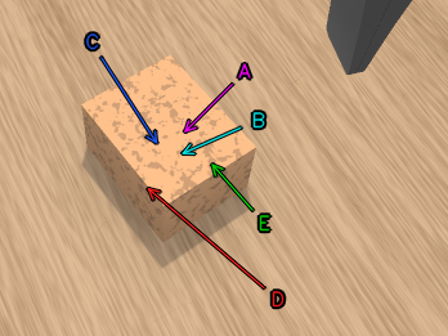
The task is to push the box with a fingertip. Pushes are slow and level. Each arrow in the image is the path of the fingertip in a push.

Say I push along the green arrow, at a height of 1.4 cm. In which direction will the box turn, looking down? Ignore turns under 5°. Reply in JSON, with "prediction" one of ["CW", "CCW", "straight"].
{"prediction": "CCW"}
